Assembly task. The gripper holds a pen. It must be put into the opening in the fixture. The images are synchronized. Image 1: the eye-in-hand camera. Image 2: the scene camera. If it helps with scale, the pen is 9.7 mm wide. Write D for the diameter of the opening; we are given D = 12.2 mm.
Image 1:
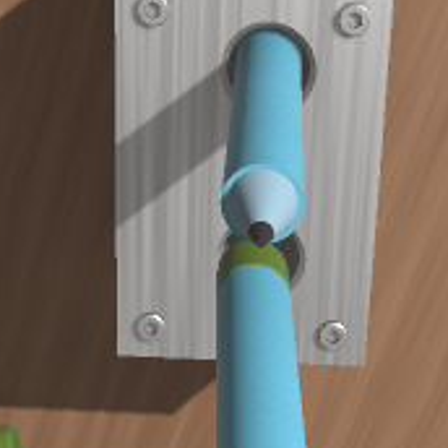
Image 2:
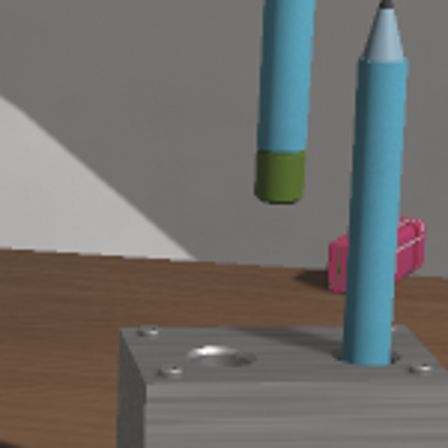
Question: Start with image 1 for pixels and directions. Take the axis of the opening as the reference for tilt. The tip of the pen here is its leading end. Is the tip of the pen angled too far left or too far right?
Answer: Too far left
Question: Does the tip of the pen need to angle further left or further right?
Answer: Further right
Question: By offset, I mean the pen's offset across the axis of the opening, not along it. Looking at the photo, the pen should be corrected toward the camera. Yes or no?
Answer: No
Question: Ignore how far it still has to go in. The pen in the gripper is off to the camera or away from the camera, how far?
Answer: To the camera, 10.4 mm.
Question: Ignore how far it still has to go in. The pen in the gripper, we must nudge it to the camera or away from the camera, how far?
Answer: Away from the camera, 10.4 mm.
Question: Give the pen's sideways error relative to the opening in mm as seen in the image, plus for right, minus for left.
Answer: -1.1 mm
